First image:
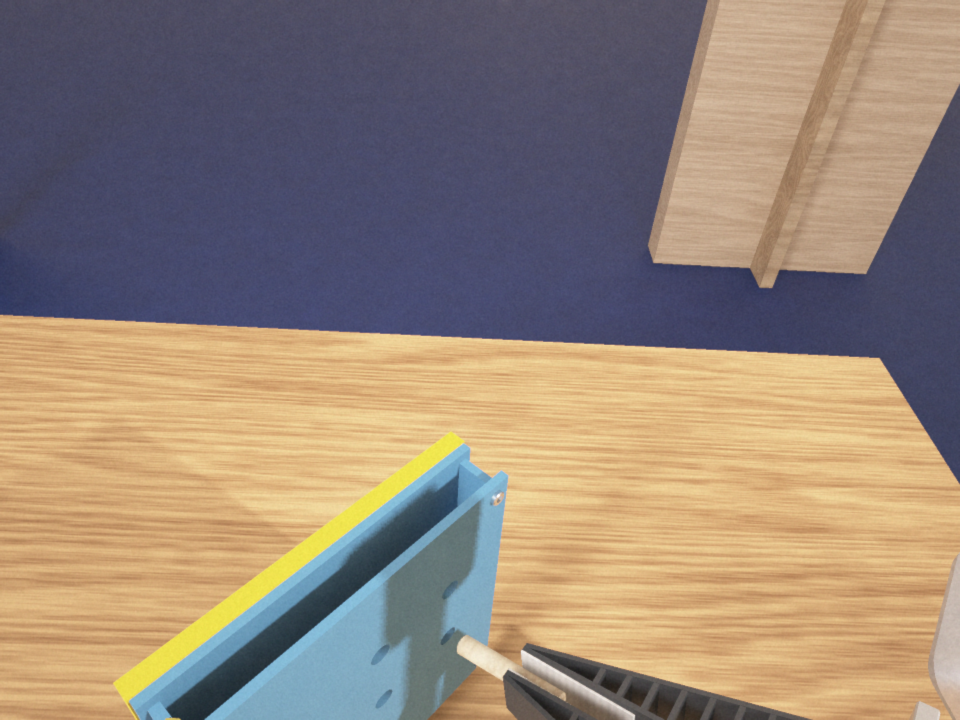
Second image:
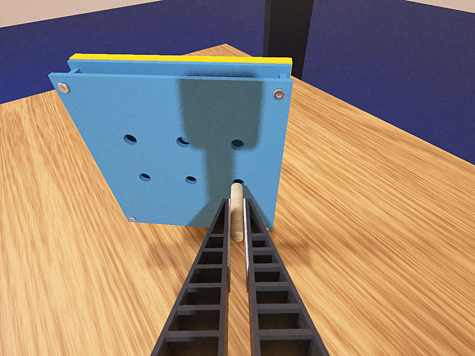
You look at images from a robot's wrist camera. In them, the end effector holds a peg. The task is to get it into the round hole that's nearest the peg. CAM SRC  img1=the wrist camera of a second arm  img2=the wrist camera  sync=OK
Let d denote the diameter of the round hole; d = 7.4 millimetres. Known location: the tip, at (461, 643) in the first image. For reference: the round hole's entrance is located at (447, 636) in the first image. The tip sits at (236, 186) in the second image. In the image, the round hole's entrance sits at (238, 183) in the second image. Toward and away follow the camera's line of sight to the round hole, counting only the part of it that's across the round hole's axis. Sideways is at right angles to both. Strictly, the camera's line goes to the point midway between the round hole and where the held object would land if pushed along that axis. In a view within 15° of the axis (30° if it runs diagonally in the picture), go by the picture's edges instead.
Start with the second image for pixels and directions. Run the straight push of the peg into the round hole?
Not yet. Swing the peg's tail end 5 degrees left and 11 degrees to the far side, pivoting on its tip. Move the peg 1 mm right and 4 mm to the far side. Then slide it straight in.
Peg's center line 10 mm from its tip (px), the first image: (485, 657)
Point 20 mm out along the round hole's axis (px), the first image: (490, 674)
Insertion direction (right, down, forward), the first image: [-0.74, -0.47, 0.48]
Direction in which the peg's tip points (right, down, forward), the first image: [-0.81, -0.27, 0.53]
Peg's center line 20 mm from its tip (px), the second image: (237, 209)
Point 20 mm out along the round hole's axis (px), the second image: (234, 208)
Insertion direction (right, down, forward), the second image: [0.10, -0.71, 0.69]
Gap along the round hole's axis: 7 mm
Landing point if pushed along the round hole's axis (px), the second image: (237, 178)
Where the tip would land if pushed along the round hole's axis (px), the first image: (447, 630)
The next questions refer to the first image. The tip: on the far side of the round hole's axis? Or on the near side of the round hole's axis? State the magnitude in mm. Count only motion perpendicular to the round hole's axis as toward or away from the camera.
4 mm to the near side
